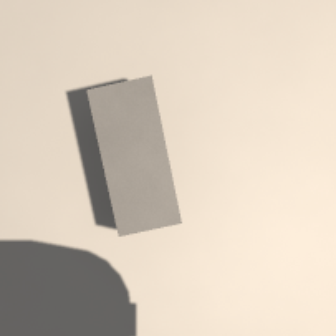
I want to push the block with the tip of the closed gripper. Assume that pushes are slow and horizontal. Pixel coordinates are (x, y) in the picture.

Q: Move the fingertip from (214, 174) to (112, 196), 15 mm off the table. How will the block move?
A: It slides, and turns clockwise by about 60° (seen from above).
